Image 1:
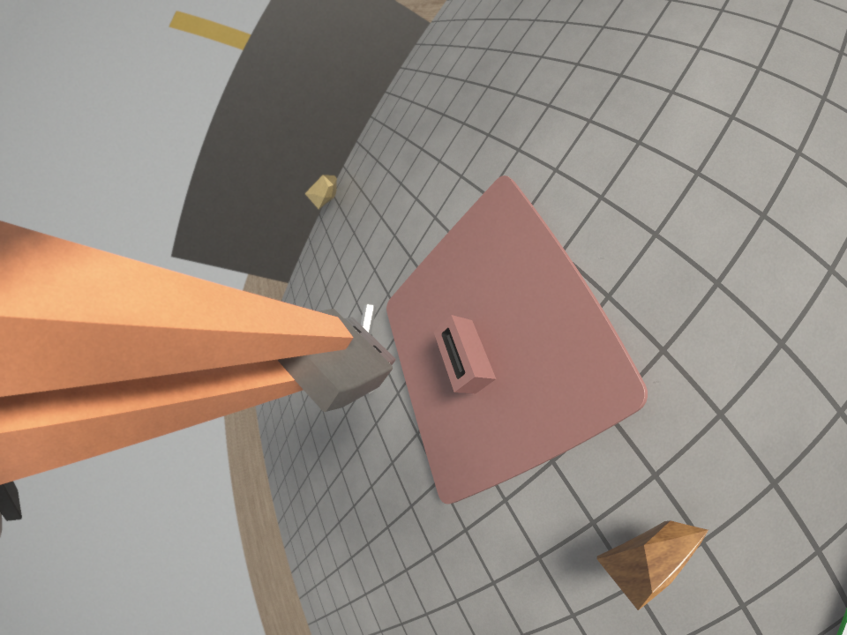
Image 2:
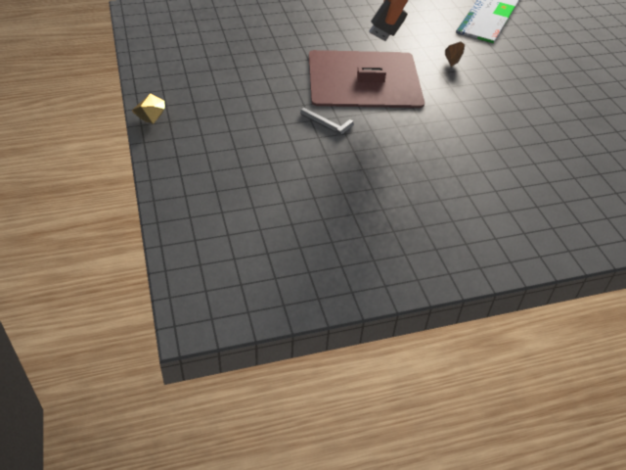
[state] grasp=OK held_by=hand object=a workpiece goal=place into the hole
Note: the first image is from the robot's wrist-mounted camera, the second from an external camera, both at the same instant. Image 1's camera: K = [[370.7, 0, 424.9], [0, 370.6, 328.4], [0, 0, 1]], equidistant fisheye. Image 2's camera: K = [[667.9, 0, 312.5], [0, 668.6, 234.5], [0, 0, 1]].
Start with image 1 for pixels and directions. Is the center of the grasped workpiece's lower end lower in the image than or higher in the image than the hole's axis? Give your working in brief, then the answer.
Leading end at [370, 341], hole at [452, 352]
Gap along the axis ≈ 36.0 mm
Pushed straight in, it lands at [452, 355]
Its miss has a component of 2.6 px down in the image
Scale that way ≈ 2.65 px/mm
Offset = 2.6 / 2.65 = 1.0 mm
So: lower

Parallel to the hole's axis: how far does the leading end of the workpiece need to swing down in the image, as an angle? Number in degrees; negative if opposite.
16

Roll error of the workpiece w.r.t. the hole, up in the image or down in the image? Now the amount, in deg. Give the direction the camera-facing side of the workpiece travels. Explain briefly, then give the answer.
Across its leading end, its midline runs from [348, 320] to [393, 363]
Matched to the hole, that would run from [352, 316] to [388, 368]
So it's rolled about 13° up in the image
So: 13° up

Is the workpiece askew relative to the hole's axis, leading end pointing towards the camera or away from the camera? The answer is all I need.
away
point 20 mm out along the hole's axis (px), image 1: [410, 345]
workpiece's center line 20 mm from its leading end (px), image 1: [331, 355]
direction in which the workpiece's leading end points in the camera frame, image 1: [0.41, -0.16, 0.90]
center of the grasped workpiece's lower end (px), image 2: [377, 36]
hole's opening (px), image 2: [372, 68]
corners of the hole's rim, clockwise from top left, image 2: [361, 67], [382, 67], [382, 70], [361, 70]
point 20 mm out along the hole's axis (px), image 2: [374, 51]
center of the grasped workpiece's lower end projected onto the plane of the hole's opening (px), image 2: [372, 69]

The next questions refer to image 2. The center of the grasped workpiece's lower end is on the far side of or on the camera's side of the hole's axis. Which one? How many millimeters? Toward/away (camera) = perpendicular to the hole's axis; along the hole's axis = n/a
0.6 mm to the camera's side

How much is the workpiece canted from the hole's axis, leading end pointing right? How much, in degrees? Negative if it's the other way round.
-27
